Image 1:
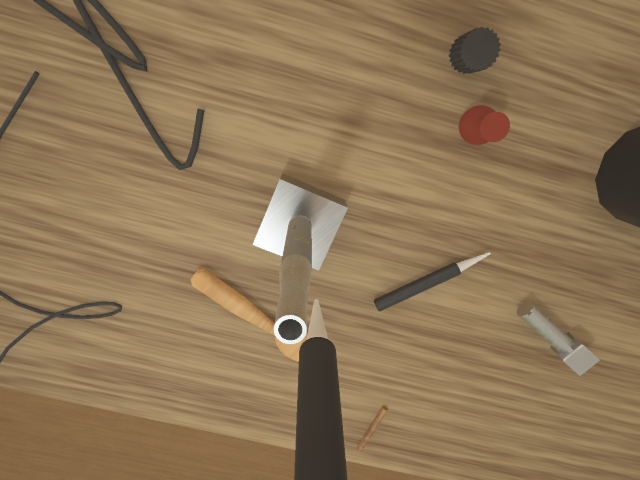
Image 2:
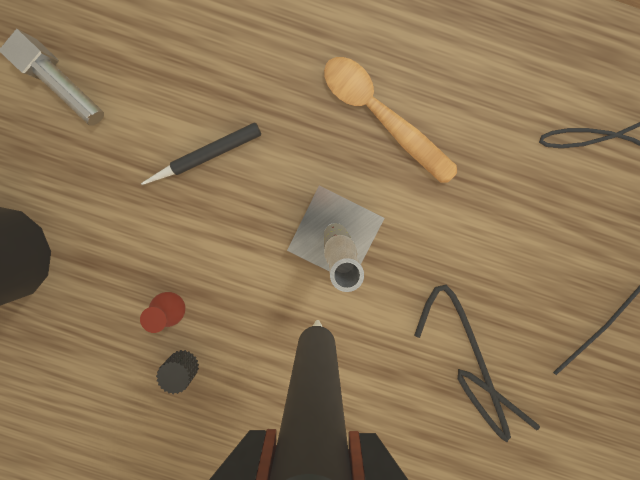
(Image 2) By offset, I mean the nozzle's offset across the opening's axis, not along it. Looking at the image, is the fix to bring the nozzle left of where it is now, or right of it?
The fix is to bring it right.

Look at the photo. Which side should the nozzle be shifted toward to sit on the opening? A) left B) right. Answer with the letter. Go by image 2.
B

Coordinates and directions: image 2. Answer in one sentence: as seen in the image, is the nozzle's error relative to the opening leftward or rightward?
Its error is leftward.

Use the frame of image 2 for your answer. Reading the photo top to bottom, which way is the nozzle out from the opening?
Toward the bottom

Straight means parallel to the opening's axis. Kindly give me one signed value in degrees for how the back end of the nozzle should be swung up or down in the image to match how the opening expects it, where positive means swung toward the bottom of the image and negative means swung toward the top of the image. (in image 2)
+5°

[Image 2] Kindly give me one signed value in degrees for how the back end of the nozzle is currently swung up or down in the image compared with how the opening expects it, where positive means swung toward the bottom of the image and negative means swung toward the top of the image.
-5°

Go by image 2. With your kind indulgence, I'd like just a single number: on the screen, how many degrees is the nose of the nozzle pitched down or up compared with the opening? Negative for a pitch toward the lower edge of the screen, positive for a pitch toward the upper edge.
-5°
